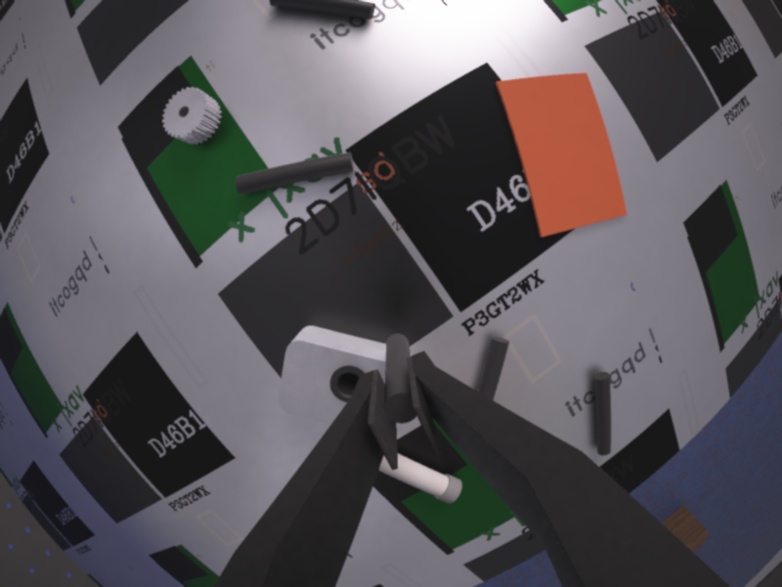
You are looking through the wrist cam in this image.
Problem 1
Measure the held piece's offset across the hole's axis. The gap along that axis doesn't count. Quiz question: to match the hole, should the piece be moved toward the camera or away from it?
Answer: Away from it
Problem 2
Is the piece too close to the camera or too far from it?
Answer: Too close
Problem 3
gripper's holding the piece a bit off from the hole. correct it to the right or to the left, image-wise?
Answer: to the left
